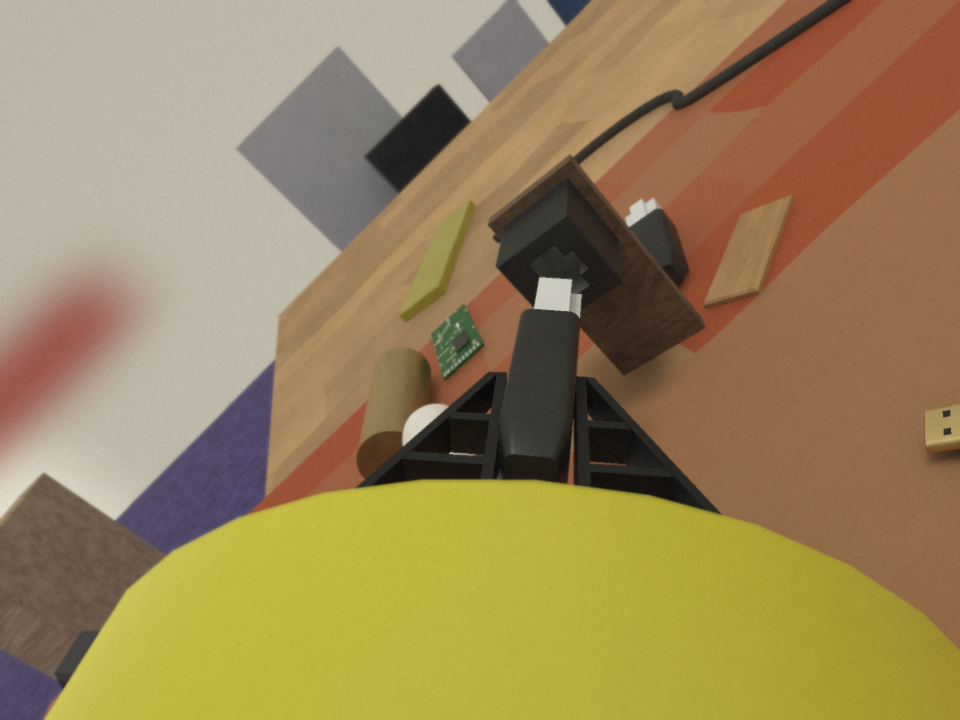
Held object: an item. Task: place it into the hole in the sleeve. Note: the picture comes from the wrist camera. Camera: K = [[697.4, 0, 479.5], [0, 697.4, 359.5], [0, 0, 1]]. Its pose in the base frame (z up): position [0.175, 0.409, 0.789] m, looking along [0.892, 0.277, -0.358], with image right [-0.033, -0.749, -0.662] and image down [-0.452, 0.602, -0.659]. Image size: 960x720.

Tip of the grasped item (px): (554, 301)
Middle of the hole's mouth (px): (559, 274)
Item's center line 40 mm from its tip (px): (536, 430)
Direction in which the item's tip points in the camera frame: [0.15, -0.59, 0.79]
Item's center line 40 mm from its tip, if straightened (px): (547, 423)
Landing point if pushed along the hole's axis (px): (555, 282)
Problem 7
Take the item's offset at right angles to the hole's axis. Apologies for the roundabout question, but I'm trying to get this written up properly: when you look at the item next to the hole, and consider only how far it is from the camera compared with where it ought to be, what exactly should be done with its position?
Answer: Move it closer to the camera
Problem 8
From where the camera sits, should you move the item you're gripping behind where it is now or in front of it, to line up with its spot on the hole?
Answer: In front
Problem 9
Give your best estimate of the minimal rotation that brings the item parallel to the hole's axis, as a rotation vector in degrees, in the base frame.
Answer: [0, 0, 3]
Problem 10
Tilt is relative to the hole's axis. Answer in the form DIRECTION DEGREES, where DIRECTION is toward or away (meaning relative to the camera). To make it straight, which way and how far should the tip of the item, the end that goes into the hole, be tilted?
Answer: away 2
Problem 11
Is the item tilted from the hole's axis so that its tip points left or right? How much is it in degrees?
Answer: Right, 2°
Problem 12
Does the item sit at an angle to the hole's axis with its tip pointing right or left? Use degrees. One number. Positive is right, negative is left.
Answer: 2
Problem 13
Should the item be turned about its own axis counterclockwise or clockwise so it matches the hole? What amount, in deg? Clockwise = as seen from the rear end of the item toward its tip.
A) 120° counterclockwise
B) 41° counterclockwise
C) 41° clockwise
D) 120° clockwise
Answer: B
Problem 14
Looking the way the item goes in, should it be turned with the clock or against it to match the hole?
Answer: Against it
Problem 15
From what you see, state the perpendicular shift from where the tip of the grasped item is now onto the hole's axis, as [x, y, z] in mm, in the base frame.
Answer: [-0.3, -1.7, 0.9]
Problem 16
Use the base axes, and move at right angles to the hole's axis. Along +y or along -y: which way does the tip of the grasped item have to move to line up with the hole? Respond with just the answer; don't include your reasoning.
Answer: -y
